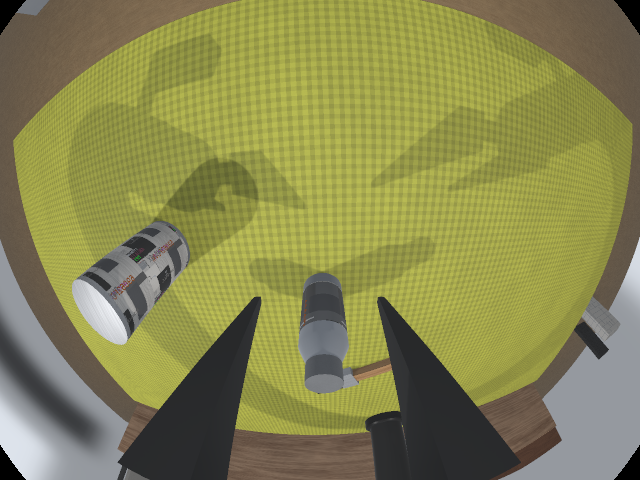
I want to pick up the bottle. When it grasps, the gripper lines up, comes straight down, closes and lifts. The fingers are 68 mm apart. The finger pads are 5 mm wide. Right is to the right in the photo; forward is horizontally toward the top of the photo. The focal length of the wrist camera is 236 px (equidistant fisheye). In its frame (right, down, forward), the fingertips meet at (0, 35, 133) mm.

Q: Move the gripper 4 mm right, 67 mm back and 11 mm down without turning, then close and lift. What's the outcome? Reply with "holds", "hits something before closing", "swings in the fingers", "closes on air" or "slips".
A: holds

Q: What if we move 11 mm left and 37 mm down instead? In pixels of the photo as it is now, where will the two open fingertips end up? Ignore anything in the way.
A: (256, 266) and (351, 267)

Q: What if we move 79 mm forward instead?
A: (244, 157) and (393, 157)

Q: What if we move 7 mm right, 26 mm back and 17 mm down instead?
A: (280, 313) and (376, 312)

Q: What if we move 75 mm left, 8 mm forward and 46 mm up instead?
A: (115, 325) and (222, 348)
